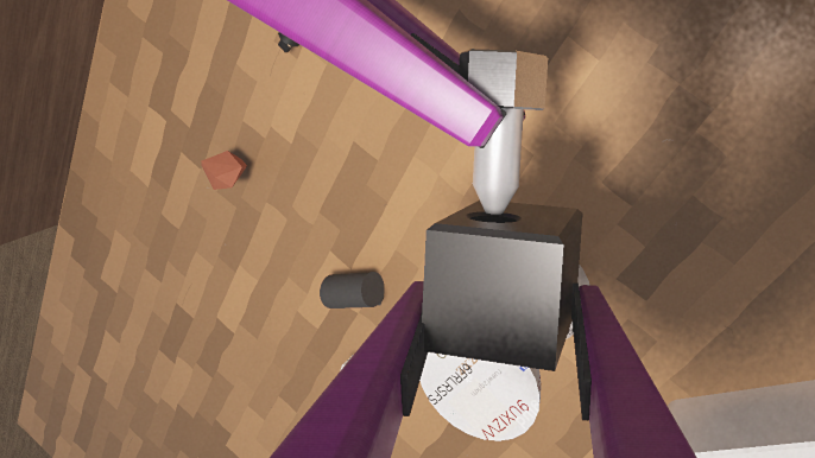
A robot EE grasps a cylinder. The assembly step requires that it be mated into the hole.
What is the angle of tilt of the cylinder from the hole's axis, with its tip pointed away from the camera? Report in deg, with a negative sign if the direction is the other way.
0
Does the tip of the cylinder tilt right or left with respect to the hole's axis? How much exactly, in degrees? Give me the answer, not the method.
0°
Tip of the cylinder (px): (494, 212)
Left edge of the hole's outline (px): (469, 215)
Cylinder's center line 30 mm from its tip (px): (501, 89)
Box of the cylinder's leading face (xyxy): [485, 210, 502, 214]
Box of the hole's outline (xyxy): [469, 212, 518, 222]
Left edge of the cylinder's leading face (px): (485, 212)
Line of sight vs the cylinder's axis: 79°
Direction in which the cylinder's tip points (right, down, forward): [-0.06, 0.99, 0.08]
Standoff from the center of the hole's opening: 1.1 mm
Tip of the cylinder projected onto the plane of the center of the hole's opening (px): (494, 216)
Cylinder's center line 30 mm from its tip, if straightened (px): (501, 89)
